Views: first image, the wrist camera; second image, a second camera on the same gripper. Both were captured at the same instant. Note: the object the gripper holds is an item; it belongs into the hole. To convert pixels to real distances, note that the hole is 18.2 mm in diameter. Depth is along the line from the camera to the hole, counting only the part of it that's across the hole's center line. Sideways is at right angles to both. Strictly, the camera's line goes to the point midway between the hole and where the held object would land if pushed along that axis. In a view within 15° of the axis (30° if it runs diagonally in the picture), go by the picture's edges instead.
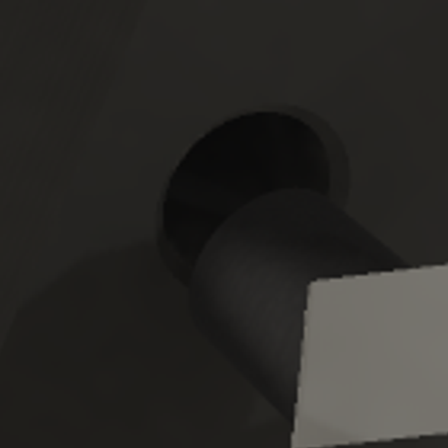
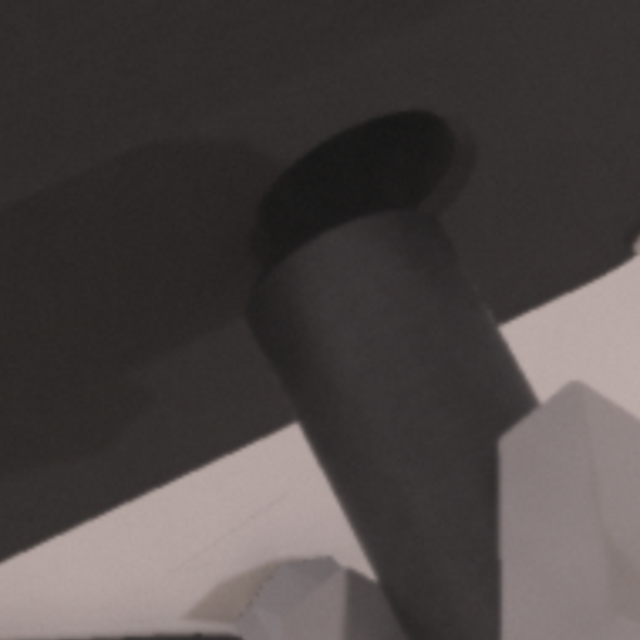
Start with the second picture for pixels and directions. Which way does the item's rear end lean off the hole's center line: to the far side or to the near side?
Far side

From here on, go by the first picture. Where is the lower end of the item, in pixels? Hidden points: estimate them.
(258,260)

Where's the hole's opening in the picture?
(255,203)

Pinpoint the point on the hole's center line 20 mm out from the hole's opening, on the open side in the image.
(355,301)

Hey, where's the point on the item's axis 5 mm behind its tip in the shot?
(286,285)

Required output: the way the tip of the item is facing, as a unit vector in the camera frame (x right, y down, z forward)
[-0.60, -0.45, 0.66]

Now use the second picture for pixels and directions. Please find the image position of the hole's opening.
(365,196)

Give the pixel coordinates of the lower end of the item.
(334,254)

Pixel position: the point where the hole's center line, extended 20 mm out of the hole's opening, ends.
(473,385)

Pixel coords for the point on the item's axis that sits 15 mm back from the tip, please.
(414,405)

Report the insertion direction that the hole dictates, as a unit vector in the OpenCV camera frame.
[-0.46, -0.77, 0.44]

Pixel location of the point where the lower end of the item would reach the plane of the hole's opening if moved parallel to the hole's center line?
(317,223)

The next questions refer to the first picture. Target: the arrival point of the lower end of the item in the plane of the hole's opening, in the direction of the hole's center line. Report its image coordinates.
(243,245)
